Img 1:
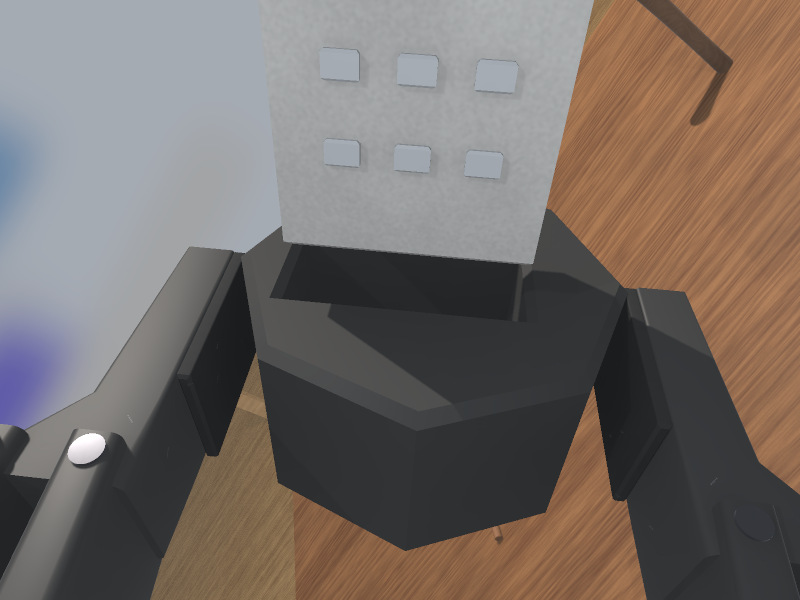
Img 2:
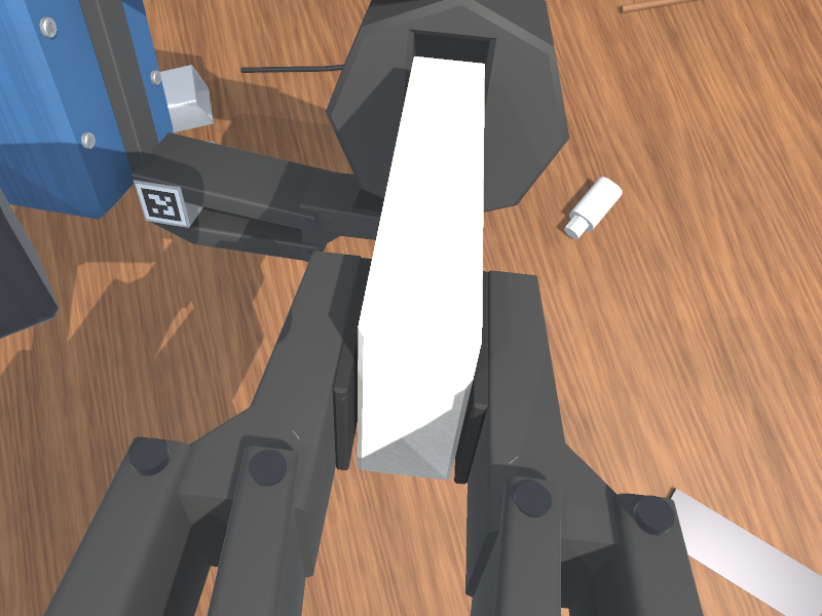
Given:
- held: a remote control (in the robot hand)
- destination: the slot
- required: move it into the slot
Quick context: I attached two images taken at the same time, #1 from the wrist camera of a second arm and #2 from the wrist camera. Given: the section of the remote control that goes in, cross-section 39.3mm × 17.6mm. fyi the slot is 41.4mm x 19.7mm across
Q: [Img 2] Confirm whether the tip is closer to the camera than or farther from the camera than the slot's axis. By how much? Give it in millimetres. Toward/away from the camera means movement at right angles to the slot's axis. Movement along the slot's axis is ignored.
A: 0.0 mm
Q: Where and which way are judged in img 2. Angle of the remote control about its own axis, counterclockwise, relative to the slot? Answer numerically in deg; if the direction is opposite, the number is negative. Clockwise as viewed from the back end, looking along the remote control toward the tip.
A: 0
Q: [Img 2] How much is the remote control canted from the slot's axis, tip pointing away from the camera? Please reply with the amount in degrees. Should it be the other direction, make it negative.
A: 0
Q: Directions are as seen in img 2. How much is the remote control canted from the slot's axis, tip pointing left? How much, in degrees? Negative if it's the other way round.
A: 0
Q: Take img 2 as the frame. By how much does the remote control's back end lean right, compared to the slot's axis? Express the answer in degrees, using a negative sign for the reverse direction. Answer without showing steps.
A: 0
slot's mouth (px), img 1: (408, 269)
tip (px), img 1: (411, 227)
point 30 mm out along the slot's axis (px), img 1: (418, 104)
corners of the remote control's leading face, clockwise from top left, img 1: (311, 194), (519, 212), (525, 264), (291, 243)
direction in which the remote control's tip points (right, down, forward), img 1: [-0.04, 0.77, 0.64]
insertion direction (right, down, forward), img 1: [-0.04, 0.77, 0.64]
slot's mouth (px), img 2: (443, 114)
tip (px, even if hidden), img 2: (441, 130)
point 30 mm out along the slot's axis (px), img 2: (436, 173)
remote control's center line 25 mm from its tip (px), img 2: (435, 182)
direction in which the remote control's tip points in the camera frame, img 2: [0.09, -0.71, 0.70]
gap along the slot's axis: 8.9 mm
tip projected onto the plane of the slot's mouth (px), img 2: (443, 114)
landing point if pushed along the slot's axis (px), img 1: (408, 269)
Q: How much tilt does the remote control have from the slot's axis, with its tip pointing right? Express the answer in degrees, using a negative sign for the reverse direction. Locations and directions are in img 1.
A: 0
